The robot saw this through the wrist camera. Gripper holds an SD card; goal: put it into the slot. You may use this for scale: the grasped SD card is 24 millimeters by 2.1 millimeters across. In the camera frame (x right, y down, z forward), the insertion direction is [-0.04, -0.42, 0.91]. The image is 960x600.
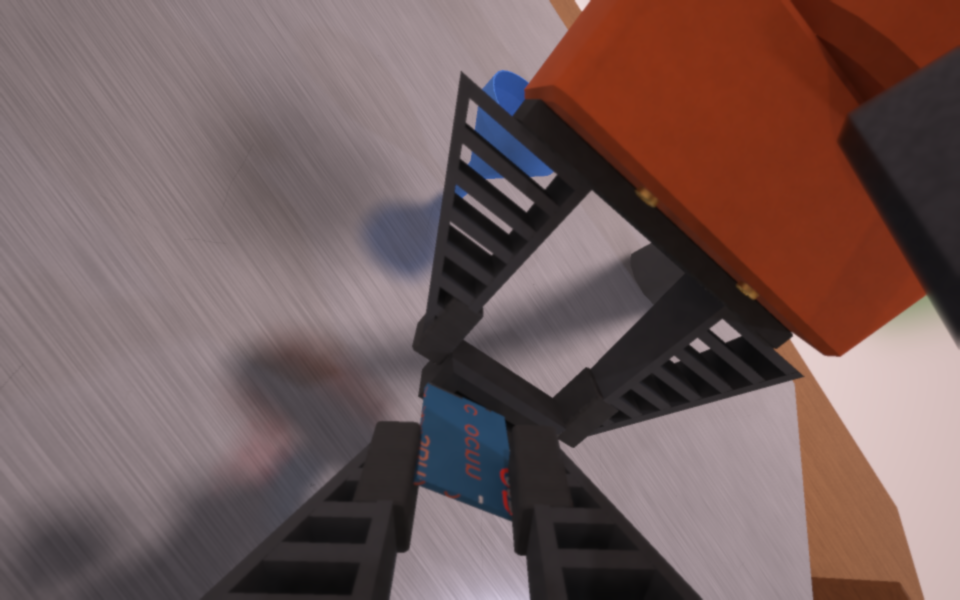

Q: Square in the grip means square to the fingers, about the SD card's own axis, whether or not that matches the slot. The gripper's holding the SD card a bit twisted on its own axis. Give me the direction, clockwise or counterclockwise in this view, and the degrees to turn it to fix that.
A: Counterclockwise, 29°

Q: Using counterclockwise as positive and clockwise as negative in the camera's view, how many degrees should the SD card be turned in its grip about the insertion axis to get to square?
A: +29°

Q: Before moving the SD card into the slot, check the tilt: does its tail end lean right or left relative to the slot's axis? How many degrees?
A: 0°

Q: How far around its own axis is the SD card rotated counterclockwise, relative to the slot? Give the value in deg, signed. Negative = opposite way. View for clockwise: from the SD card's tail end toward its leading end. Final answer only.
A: 7

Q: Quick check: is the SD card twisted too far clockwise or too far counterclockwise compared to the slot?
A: counterclockwise

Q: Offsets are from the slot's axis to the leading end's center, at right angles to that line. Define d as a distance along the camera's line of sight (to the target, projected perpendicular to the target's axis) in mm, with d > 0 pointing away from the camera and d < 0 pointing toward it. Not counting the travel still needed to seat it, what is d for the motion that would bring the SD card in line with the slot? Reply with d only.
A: 6

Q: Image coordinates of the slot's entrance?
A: [488, 414]

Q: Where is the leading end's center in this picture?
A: [465, 402]

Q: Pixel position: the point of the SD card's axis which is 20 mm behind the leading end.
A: [466, 456]

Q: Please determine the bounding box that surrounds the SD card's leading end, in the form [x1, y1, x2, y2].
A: [424, 381, 504, 421]

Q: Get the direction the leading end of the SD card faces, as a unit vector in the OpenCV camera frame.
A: [-0.05, -0.40, 0.92]

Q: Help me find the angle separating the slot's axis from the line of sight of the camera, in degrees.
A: 40

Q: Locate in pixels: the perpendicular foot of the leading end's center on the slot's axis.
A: [489, 418]

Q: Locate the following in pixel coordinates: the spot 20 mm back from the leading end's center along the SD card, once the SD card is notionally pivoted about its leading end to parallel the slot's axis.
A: [466, 457]

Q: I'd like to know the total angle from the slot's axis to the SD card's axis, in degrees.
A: 1
